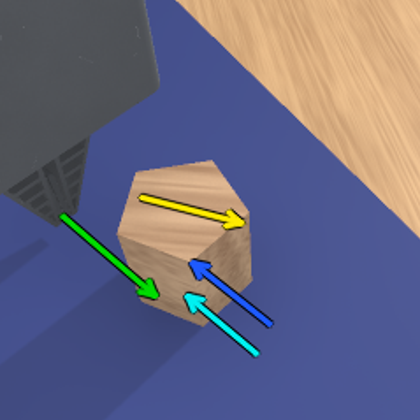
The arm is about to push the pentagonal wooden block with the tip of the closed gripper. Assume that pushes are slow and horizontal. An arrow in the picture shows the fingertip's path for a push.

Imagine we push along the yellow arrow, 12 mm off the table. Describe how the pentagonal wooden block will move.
It slides, and turns clockwise by about 55° (seen from above).
